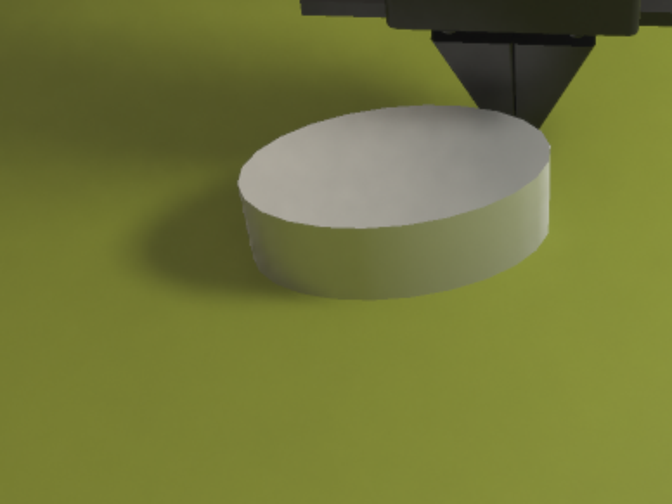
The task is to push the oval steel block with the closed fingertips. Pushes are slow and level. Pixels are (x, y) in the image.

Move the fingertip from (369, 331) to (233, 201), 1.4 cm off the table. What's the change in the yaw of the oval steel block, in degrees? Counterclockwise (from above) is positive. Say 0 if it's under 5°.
-33
